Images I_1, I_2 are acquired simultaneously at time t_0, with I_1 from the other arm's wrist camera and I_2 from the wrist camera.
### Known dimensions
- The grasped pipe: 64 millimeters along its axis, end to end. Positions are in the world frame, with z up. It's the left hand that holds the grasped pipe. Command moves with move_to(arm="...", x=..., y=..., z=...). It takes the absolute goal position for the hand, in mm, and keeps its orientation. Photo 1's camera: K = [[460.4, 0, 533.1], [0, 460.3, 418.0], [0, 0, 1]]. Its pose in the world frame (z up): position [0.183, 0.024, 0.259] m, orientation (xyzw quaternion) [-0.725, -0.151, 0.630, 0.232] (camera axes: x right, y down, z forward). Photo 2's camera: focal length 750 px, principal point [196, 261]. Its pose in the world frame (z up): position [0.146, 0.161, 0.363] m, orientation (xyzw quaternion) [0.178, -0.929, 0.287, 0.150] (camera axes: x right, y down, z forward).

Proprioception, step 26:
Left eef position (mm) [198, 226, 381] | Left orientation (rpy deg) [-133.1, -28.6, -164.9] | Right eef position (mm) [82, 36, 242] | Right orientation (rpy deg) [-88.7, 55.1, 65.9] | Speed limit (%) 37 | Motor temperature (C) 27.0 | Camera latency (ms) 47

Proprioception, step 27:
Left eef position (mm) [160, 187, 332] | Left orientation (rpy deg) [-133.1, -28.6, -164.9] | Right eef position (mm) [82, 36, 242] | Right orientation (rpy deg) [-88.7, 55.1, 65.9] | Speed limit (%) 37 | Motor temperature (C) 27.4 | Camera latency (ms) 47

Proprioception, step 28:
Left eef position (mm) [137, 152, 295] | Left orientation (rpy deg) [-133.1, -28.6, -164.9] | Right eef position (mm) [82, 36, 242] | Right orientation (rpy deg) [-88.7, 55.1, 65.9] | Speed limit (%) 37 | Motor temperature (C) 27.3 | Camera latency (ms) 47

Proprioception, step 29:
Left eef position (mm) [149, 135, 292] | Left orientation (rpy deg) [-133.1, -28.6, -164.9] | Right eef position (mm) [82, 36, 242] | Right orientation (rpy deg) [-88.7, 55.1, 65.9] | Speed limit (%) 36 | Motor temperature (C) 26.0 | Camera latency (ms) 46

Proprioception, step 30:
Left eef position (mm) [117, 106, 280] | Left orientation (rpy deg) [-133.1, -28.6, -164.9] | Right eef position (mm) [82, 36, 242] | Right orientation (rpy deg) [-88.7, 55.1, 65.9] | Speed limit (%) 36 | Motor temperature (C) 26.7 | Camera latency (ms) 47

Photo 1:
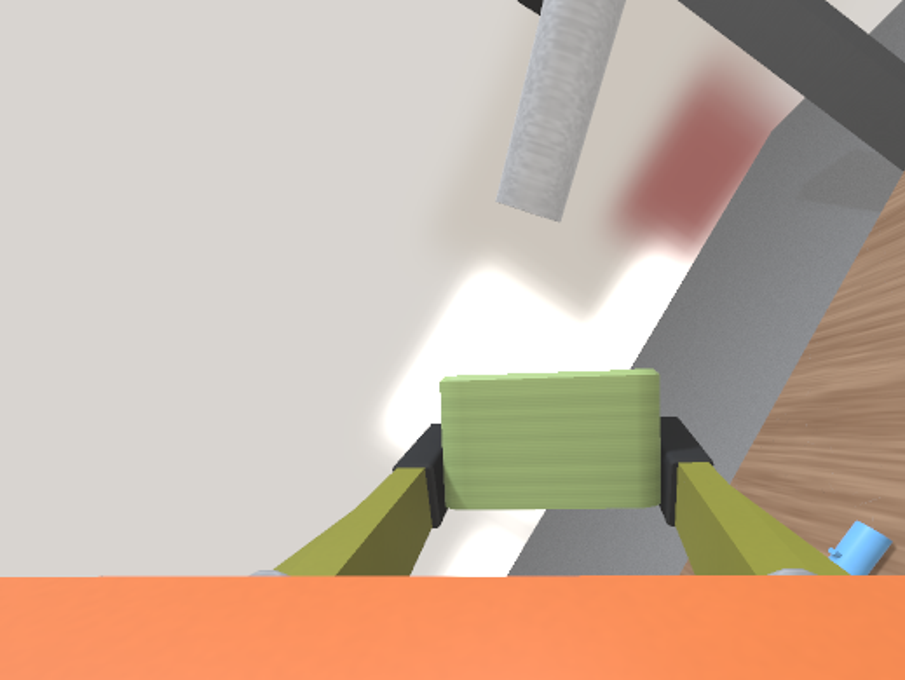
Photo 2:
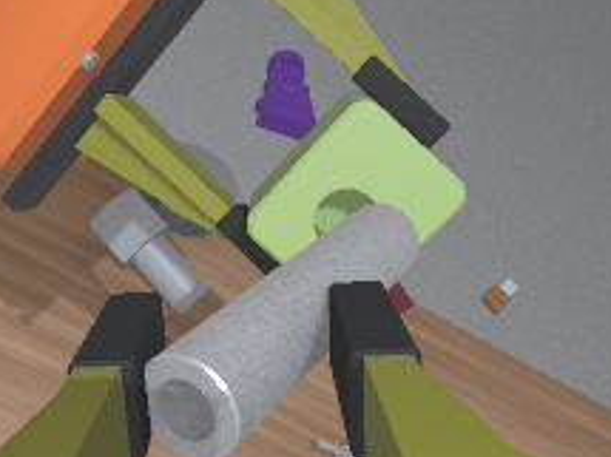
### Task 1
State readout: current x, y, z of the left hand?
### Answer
[117, 106, 280]
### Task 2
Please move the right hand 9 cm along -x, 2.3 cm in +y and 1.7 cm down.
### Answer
move_to(arm="right", x=-8, y=59, z=225)
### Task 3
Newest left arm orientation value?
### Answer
[-133.1, -28.6, -164.9]
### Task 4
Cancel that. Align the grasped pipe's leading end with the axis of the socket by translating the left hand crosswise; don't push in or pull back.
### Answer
move_to(arm="left", x=118, y=109, z=275)
